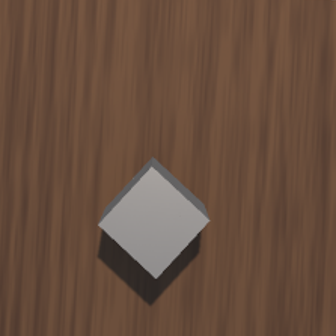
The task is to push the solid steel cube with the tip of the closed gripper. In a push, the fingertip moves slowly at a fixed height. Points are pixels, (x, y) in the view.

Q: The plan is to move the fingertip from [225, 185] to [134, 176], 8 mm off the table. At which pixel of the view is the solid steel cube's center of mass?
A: [154, 213]

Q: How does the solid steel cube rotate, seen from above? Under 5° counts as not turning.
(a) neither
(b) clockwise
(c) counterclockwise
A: c
